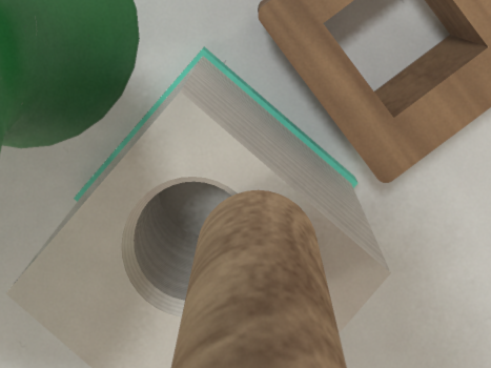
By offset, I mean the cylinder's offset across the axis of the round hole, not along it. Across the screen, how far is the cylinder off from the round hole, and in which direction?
14 mm to the right
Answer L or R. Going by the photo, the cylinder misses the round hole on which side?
R
